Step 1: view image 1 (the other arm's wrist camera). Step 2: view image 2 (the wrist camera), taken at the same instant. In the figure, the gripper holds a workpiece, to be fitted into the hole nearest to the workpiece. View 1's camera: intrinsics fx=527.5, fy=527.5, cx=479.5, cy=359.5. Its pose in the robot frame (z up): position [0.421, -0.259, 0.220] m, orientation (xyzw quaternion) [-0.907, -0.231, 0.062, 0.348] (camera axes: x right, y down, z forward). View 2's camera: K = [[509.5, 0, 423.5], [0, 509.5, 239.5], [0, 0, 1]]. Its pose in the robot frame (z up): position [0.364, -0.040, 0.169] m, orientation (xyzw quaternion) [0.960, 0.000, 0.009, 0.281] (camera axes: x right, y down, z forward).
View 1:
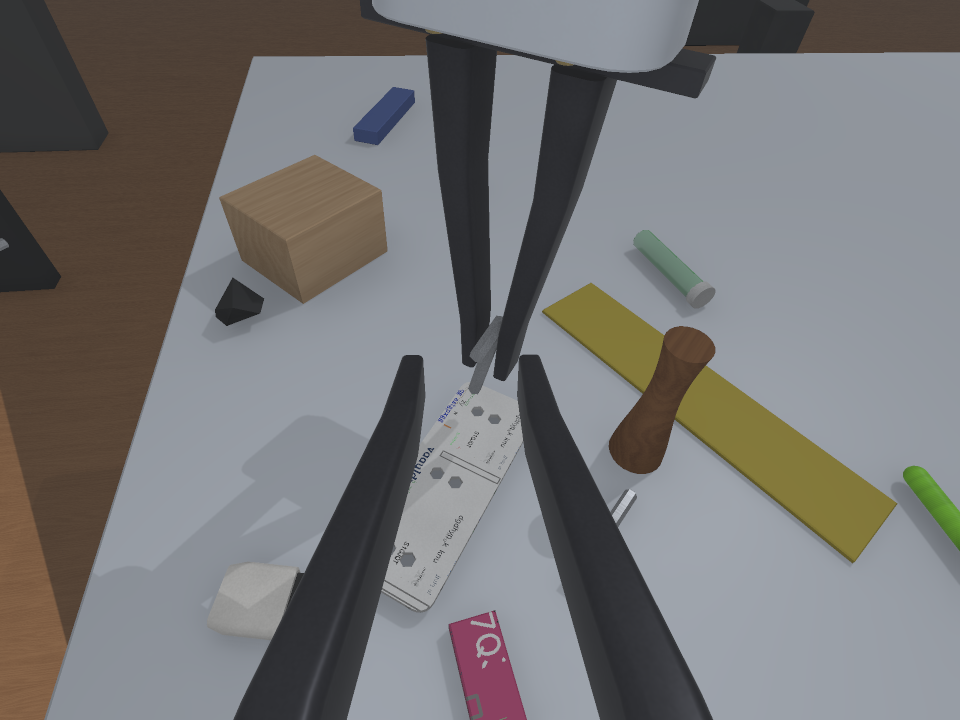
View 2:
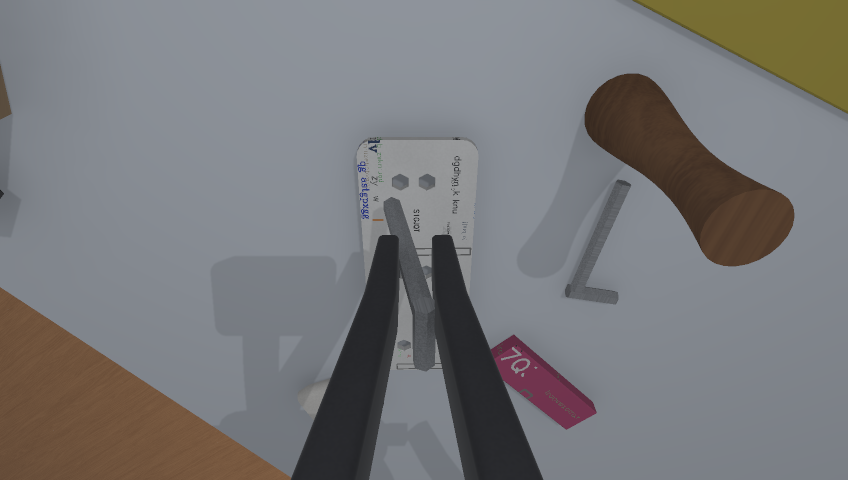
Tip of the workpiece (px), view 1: [474, 389]
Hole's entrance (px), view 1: [477, 411]
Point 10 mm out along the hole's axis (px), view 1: [478, 398]
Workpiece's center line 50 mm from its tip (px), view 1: [497, 327]
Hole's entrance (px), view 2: [400, 182]
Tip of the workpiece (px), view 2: [391, 204]
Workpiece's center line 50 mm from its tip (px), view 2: [423, 310]
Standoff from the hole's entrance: 15.8 mm
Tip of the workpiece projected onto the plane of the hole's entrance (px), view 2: [393, 182]
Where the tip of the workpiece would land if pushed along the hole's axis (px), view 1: [473, 409]

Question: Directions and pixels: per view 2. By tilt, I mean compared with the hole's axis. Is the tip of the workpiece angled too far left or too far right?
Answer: Too far left

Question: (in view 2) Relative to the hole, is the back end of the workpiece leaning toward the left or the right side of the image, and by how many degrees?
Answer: Toward the right side, 11.3 degrees

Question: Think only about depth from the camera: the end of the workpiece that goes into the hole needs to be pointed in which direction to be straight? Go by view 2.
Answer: Away from the camera

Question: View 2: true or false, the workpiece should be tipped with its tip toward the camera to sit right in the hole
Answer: false

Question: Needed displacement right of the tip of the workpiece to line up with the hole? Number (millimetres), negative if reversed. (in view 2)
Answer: 2.5

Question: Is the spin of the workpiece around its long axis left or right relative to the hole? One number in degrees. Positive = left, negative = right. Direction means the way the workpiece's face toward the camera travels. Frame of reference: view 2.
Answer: 0.0
